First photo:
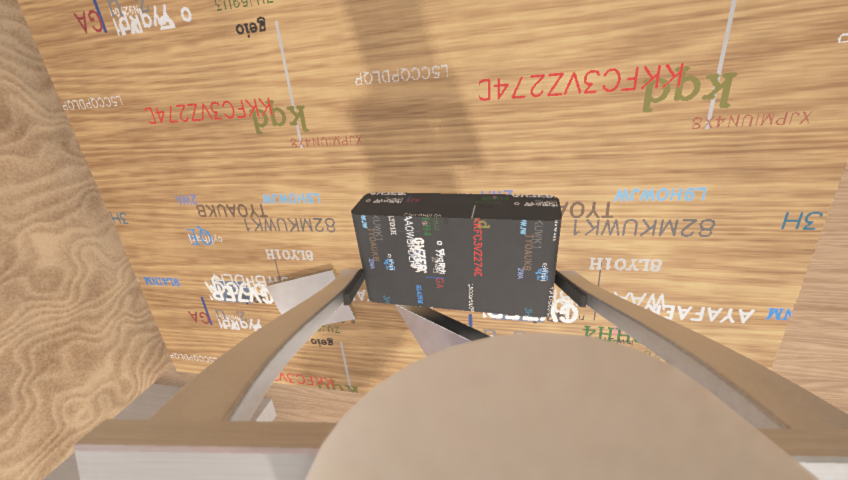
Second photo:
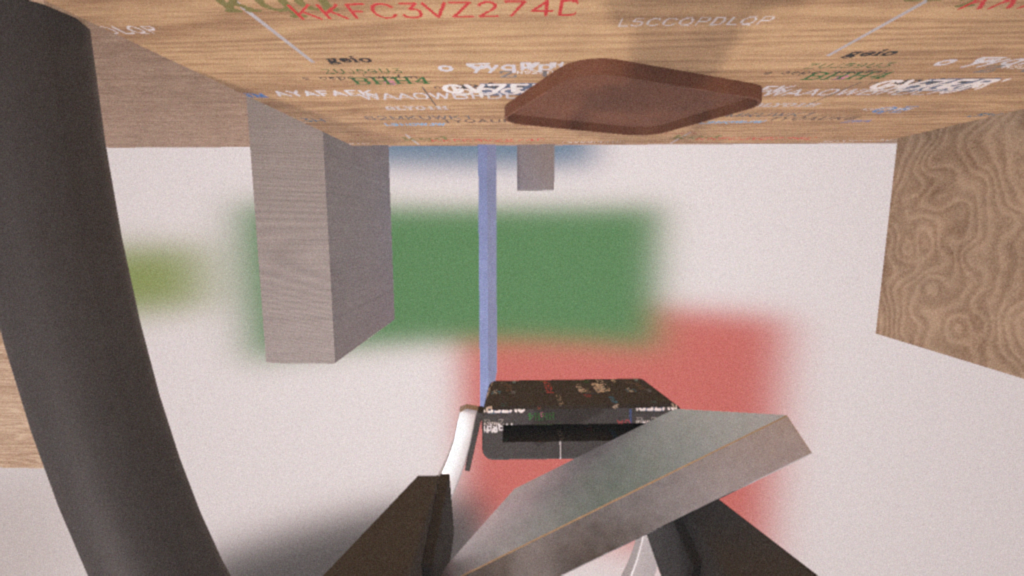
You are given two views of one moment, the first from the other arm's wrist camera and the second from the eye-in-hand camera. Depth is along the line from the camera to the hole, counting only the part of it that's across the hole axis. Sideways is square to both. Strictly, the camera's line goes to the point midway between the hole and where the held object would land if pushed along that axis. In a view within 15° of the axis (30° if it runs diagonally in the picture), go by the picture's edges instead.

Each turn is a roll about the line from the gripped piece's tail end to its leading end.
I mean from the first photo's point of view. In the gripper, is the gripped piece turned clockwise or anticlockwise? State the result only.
clockwise
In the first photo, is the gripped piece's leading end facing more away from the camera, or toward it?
toward
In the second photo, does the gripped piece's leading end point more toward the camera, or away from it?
away
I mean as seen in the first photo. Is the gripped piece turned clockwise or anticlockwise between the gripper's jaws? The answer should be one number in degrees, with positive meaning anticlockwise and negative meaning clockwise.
-25
